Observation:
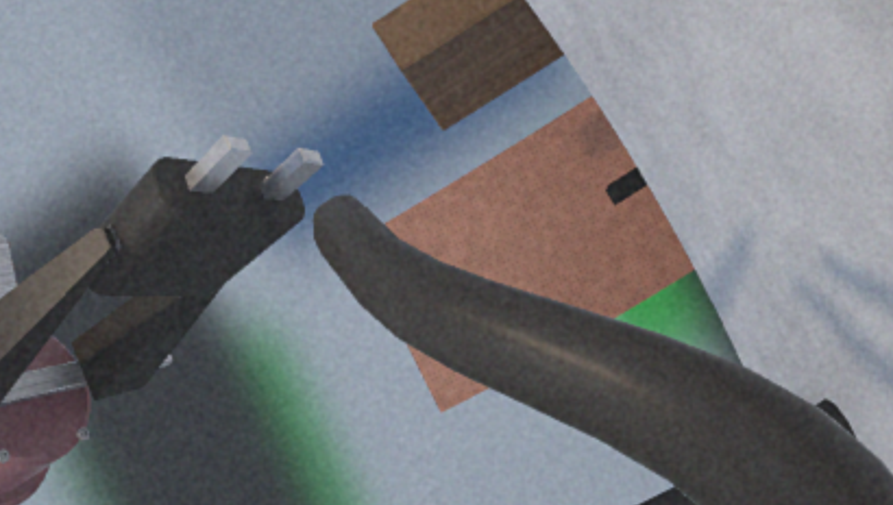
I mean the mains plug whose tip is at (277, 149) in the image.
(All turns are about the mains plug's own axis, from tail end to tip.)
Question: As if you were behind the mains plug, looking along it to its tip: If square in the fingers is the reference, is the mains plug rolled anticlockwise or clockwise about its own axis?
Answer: Anticlockwise
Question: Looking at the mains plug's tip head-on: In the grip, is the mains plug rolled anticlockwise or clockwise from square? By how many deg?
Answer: Clockwise, 9.4°
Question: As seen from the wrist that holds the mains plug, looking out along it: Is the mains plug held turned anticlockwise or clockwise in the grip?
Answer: Anticlockwise
